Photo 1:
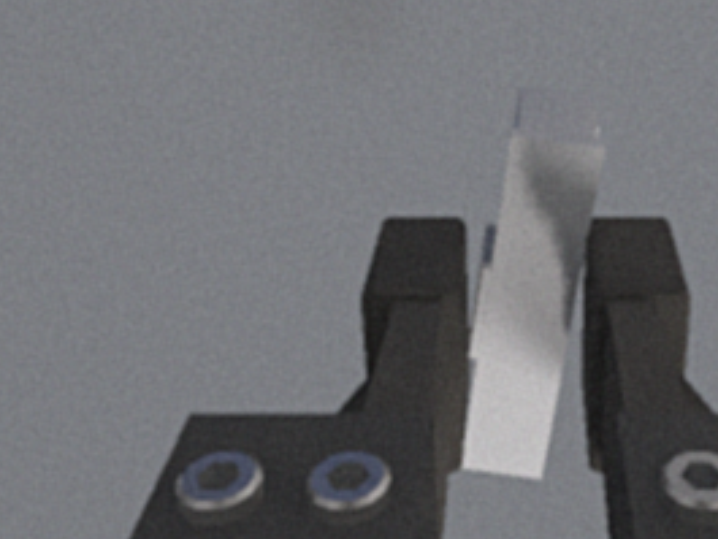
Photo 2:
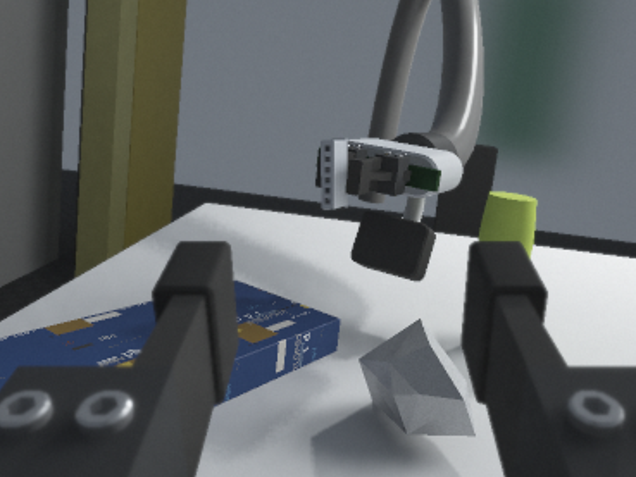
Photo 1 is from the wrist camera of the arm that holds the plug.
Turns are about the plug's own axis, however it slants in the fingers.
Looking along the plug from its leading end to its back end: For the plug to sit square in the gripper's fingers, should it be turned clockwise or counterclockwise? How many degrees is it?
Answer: 8 degrees clockwise
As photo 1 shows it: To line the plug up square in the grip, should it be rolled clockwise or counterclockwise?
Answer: counterclockwise
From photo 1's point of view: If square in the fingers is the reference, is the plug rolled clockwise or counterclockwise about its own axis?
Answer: clockwise
